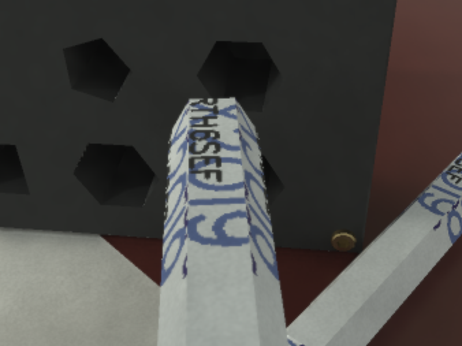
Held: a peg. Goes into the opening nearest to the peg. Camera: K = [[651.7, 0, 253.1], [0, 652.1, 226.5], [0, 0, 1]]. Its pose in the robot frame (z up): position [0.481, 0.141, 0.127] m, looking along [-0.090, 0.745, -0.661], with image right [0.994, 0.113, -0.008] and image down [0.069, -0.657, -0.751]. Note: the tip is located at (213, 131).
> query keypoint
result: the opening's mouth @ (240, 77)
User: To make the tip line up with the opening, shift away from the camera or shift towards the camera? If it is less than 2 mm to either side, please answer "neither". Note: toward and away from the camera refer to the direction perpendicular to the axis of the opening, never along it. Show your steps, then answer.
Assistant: Tip at (213, 131), opening at (240, 77)
Gap along the axis ≈ 25.4 mm
Pushed straight in, it lands at (231, 70)
Its miss has a component of 4.5 px towards the camera
Scale that way ≈ 3.93 px/mm
Offset = 4.5 / 3.93 = 1.1 mm
Final answer: neither

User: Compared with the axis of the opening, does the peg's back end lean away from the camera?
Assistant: No

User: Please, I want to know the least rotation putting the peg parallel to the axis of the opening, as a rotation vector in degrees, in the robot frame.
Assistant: [2, 0, -11]

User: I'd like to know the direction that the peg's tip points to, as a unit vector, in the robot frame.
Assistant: [-0.18, 0.98, -0.04]

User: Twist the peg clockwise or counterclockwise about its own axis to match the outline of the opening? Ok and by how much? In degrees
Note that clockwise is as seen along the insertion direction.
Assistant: 0°

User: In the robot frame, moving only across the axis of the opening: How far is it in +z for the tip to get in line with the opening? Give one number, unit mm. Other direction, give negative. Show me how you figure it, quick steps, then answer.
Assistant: Move right ≈ 2.3 mm, along [0.96, 0.00, -0.27]
Move away from the camera ≈ 1.2 mm, along [-0.27, 0.00, -0.96]
z: 2.3 × -0.27 + 1.2 × -0.96 = -1.8 mm
Final answer: -1.8

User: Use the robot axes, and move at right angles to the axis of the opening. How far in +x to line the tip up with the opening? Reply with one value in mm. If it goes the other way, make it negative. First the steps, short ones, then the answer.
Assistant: Move right ≈ 2.3 mm, along [0.96, 0.00, -0.27]
Move away from the camera ≈ 1.2 mm, along [-0.27, 0.00, -0.96]
x: 2.3 × 0.96 + 1.2 × -0.27 = 1.9 mm
Final answer: 1.9
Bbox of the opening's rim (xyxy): [198, 40, 281, 111]
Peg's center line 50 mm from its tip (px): (221, 319)
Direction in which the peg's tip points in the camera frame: [-0.07, -0.63, 0.77]
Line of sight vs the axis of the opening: 29°
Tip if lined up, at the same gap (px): (223, 139)
